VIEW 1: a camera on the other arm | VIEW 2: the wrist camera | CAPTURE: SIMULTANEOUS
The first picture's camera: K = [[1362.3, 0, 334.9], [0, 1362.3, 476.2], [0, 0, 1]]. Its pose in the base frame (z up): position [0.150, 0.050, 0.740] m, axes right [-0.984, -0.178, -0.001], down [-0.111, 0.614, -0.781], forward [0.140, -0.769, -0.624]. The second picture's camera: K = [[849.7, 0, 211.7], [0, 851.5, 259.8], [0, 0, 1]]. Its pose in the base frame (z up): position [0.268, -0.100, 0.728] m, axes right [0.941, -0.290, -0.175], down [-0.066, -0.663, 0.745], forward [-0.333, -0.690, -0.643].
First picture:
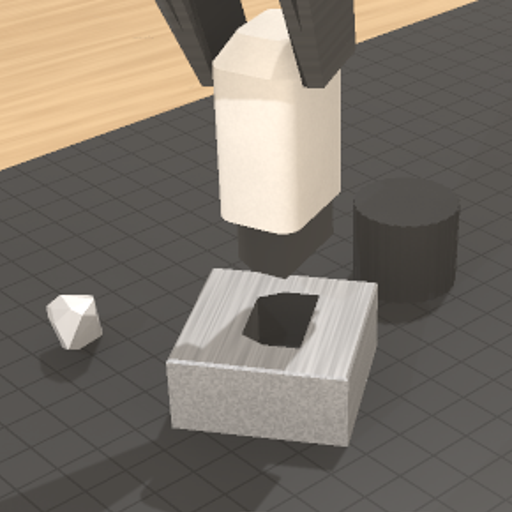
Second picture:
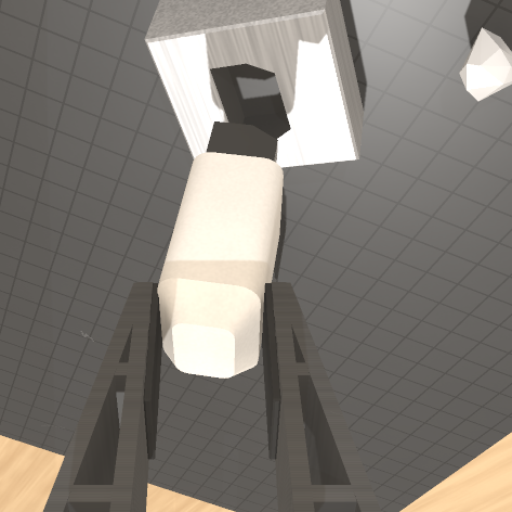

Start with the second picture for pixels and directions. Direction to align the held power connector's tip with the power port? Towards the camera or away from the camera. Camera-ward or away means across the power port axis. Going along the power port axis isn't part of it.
towards
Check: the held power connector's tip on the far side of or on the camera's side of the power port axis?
far side
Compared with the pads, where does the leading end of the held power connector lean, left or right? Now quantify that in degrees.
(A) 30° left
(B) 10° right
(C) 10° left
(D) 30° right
B
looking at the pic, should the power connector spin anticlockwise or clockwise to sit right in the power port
anticlockwise
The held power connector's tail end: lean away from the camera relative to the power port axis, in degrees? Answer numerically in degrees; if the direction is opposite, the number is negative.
0
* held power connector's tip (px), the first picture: x=283, y=250
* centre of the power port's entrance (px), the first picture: x=279, y=318
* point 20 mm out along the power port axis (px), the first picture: x=277, y=243
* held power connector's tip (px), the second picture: x=245, y=163
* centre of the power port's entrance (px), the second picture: x=253, y=105
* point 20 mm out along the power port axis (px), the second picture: x=240, y=162
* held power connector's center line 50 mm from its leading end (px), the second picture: x=206, y=339
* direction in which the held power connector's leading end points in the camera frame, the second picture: [0.18, -0.75, 0.64]
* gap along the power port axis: 16.2 mm
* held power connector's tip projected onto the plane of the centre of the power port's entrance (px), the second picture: x=255, y=118
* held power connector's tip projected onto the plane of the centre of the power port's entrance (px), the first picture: x=284, y=310
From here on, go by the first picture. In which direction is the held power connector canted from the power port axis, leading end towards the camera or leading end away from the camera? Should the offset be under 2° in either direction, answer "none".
none
